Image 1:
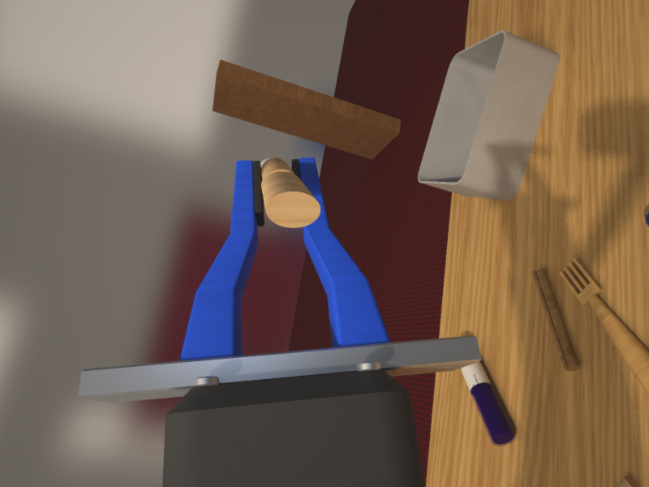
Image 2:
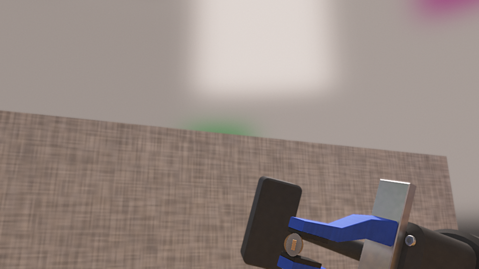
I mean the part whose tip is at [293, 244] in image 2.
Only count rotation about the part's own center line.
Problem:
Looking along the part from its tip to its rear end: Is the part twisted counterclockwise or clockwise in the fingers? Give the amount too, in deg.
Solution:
Counterclockwise, 5°

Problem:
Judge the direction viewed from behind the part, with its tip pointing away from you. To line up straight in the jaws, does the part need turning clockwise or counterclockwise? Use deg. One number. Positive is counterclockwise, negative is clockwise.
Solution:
5

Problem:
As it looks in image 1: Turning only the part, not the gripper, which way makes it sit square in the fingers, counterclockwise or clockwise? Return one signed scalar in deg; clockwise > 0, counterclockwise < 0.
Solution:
-5
